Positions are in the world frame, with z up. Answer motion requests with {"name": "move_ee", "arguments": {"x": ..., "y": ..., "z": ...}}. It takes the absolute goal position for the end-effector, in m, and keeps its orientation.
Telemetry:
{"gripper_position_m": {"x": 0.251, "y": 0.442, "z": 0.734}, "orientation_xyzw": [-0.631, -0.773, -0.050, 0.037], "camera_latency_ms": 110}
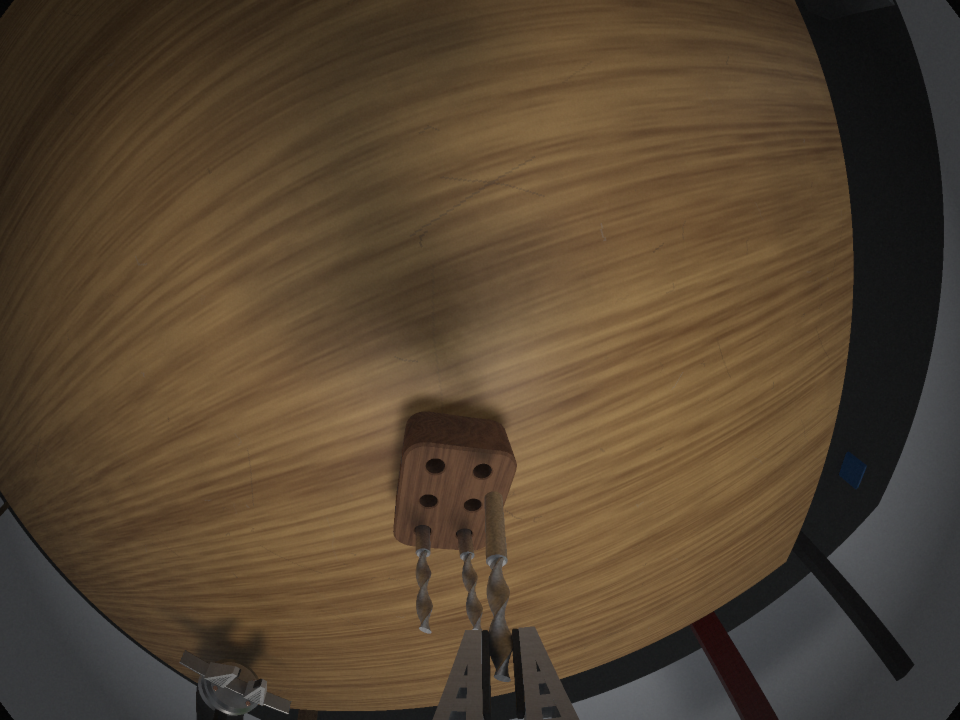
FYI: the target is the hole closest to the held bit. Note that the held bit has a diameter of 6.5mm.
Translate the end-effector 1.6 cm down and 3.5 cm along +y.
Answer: {"name": "move_ee", "arguments": {"x": 0.251, "y": 0.477, "z": 0.718}}
